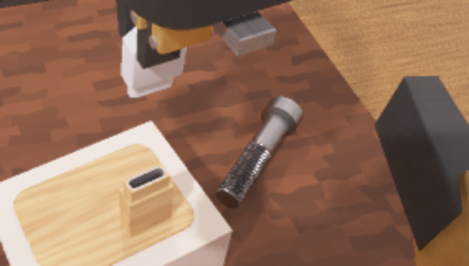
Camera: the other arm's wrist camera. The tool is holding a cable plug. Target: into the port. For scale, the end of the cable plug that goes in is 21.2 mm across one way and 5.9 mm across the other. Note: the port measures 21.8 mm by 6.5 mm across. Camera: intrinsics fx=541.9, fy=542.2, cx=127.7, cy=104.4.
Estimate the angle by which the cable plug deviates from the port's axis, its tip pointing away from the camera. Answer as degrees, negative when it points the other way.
+4
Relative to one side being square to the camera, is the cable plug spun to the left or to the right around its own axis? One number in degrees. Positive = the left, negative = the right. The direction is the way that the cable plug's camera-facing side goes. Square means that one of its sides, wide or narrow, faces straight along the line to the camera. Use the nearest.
-30
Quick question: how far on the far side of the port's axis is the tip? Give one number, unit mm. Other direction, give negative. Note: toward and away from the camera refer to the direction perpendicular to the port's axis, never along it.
-5.4
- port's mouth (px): (146,178)
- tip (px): (150,88)
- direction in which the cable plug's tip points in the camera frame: [-0.04, 0.62, 0.78]
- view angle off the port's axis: 35°
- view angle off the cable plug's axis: 41°
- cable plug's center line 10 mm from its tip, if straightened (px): (150,72)
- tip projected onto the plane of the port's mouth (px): (147,186)
